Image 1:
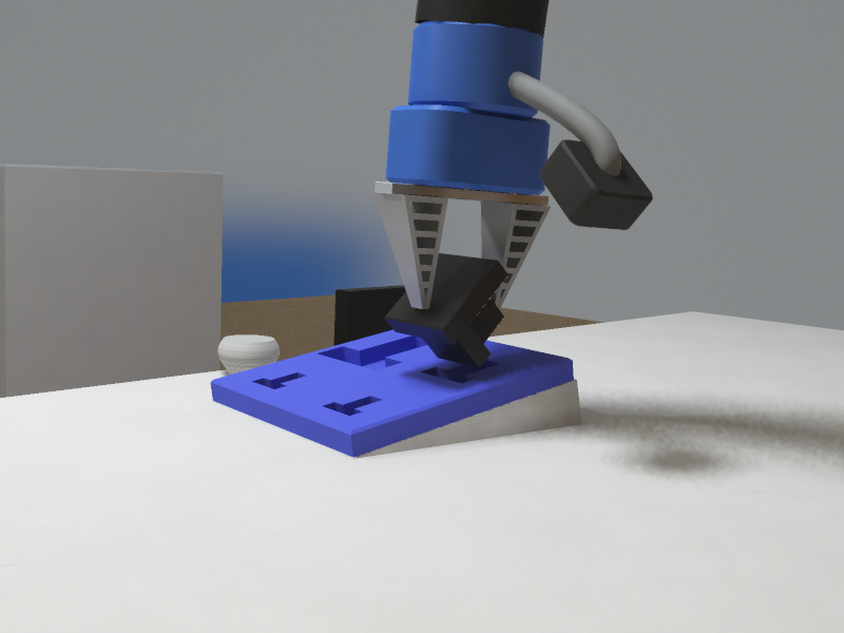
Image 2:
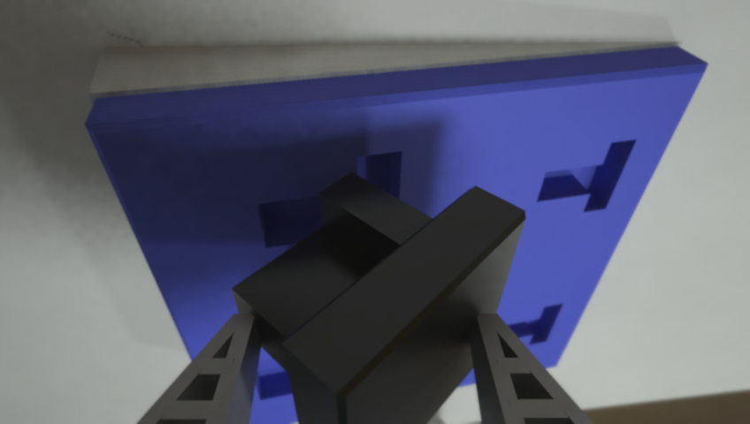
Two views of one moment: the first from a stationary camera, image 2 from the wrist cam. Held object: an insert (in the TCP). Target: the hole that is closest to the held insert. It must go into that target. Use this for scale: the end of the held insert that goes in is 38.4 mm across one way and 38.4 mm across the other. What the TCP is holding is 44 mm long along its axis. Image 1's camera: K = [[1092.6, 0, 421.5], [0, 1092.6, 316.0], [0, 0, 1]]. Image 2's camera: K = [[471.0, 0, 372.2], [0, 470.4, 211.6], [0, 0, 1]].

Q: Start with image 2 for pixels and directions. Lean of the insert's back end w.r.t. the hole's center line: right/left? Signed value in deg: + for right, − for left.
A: 34.6

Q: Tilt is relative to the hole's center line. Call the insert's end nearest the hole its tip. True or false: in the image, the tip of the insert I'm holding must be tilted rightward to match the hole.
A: True

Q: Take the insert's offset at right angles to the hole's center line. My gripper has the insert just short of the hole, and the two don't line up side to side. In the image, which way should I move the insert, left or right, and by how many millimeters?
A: Right, 11.0 mm

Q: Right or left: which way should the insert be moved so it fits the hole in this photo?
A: right

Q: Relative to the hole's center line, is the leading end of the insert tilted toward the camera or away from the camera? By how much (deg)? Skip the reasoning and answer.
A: 3.0 deg toward

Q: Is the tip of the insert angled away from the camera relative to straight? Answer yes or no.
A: no

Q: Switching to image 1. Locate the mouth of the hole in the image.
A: (466, 369)

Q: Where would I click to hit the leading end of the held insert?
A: (477, 339)

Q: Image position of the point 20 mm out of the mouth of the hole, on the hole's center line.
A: (463, 336)

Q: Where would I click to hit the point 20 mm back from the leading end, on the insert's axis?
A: (460, 316)

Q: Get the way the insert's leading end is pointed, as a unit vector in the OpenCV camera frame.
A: [0.53, 0.67, 0.52]

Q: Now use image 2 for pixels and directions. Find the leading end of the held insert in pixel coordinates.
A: (298, 263)

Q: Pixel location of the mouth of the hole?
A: (331, 217)

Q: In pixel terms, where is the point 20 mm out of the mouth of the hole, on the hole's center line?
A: (344, 268)

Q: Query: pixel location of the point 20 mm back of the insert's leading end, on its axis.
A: (354, 307)

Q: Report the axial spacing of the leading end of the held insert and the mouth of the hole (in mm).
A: 15.4

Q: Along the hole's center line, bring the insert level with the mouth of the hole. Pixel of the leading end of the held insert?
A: (292, 223)

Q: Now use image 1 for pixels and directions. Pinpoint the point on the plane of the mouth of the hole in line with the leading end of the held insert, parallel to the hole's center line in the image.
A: (479, 364)
